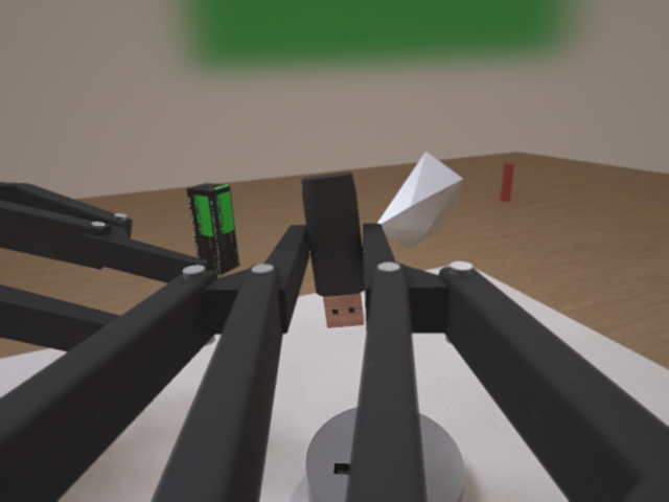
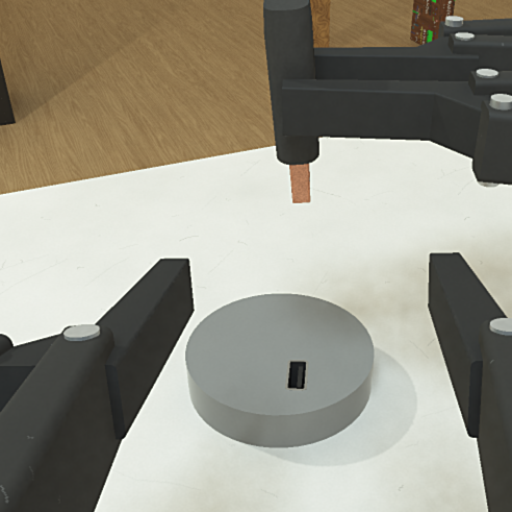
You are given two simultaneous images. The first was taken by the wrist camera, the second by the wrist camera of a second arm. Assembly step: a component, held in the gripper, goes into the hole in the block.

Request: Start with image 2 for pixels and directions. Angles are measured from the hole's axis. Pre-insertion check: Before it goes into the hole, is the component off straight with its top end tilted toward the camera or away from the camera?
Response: Its top end is tilted 5° toward the camera.

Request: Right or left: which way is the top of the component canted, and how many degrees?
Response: Left, 4 degrees

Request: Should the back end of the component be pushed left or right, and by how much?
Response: Right, 4°

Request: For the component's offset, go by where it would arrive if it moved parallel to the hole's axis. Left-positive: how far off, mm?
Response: -1.0 mm

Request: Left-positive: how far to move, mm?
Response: 1.0 mm
